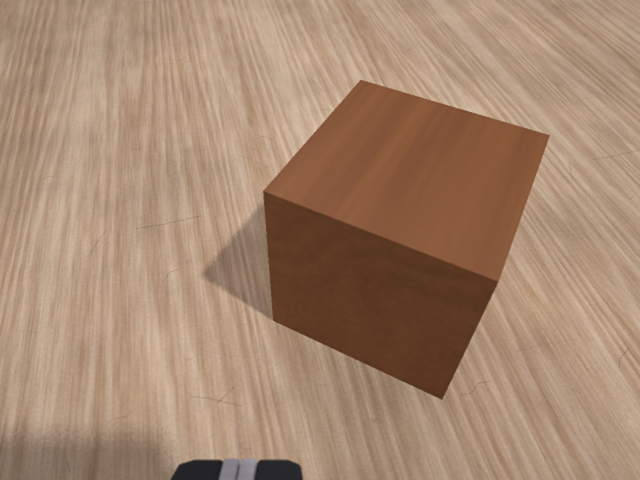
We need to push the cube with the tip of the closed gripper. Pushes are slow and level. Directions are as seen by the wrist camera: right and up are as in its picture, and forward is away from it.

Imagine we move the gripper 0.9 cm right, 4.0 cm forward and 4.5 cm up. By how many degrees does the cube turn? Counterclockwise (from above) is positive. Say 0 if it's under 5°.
-12

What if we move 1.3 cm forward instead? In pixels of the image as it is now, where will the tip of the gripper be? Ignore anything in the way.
(252, 437)

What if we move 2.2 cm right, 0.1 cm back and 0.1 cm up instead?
(380, 464)
